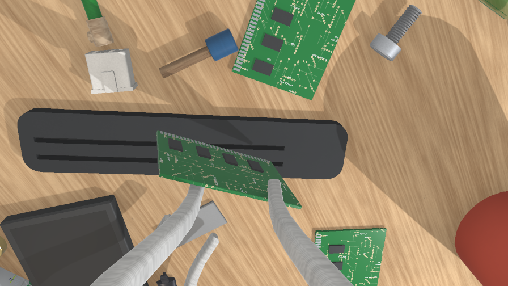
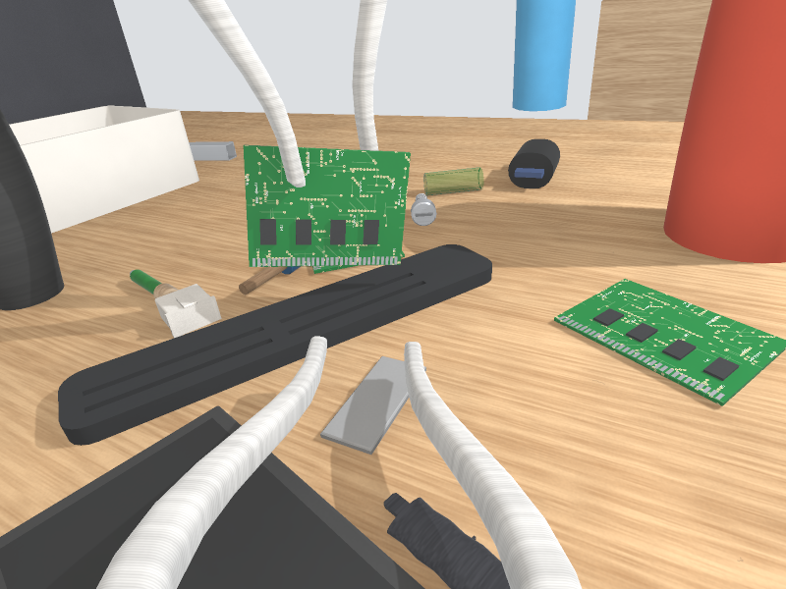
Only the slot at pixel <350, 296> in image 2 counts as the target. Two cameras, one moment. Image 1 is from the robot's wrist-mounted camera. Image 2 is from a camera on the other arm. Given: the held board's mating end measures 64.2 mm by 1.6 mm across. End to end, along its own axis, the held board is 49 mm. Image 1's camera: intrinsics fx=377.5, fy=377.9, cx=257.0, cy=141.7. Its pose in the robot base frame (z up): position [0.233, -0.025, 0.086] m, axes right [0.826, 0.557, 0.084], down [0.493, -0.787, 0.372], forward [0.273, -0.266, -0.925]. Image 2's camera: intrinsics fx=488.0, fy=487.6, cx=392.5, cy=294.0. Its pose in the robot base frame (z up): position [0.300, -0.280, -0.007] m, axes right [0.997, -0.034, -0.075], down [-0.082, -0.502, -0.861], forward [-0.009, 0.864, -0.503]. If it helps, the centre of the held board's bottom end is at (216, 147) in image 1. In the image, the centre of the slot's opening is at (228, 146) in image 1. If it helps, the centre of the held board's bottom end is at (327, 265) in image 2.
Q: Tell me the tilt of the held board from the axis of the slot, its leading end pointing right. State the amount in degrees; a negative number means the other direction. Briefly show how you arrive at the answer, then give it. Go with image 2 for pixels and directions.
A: Leading end at (327, 265)
30 mm back along its center line: (329, 196)
If it were straight, that would be at (316, 198)
The difference has a component of 12.6 px right
At about 2.52 px/mm, that's 12.6 / 2.52 = 5.0 mm
Its rear end leans asin(5.0 / 30) = 10° that way, so its leading end points left
=> -10
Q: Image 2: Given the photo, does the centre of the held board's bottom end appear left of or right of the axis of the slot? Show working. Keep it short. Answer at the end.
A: Leading end at (327, 265), slot at (350, 296)
Gap along the axis ≈ 15.2 mm
Pushed straight in, it lands at (332, 296)
Its miss has a component of 18.0 px left
Scale that way ≈ 2.27 px/mm
Offset = 18.0 / 2.27 = 7.9 mm
=> left
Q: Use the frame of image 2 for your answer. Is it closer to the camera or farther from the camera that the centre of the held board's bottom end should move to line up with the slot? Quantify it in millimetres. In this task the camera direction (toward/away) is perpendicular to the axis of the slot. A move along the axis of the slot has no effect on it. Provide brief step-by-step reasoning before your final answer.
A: Image 2: leading end at (327, 265), slot at (350, 296)
Image 1: leading end at (216, 147), slot at (228, 146)
Let g be the gap along the axis, d the offset away from image 2's camera, and s the offset to the right in image 2
s ≈ -7.9 mm
In image 2 it looks 14.4 mm out along the axis: 0.87 g + 0.5 d + 0.01 s = 14.4
In image 1 it looks 0.5 mm out along the axis: 0.38 g - 0.83 d + 0.41 s = 0.5
Solving: g = 15.2 mm, d = 2.5 mm
=> closer, 2.5 mm
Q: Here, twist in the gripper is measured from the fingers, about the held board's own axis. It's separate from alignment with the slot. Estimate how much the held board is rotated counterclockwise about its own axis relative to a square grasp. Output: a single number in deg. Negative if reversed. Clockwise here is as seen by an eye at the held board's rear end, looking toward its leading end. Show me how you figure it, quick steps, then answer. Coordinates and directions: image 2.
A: Across its leading end, its midline runs from (252, 266) to (397, 264)
Square in the fingers, that would run from (255, 275) to (388, 256)
So it's rolled about 18° clockwise
=> -18
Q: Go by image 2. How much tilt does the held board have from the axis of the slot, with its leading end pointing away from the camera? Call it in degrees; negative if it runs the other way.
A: -4
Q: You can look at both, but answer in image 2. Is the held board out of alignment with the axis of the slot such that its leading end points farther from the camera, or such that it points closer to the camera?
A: closer
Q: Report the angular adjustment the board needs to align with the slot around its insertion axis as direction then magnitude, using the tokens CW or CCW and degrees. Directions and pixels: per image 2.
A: CCW 18
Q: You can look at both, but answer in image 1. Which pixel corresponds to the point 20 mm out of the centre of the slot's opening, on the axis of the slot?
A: (228, 161)
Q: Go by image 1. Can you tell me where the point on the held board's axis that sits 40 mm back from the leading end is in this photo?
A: (231, 183)
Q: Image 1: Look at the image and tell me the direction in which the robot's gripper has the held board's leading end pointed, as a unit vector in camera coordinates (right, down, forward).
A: [-0.26, -0.38, 0.89]
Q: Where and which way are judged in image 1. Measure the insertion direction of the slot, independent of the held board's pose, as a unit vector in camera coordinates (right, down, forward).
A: [-0.08, -0.37, 0.92]
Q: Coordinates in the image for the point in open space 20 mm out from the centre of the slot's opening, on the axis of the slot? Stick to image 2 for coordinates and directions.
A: (344, 255)
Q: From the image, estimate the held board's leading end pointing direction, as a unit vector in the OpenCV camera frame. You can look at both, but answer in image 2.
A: [-0.08, 0.90, 0.42]
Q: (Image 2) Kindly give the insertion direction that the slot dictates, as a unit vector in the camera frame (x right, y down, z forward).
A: [0.07, 0.86, 0.50]
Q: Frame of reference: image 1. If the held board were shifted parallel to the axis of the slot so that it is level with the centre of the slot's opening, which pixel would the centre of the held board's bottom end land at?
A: (217, 137)
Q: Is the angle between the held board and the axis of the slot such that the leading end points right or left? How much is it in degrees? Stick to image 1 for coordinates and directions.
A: left, 10°
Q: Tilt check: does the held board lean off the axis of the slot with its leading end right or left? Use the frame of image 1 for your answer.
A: left
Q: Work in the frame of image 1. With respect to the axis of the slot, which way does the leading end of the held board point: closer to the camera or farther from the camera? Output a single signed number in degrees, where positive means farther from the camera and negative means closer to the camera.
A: -1
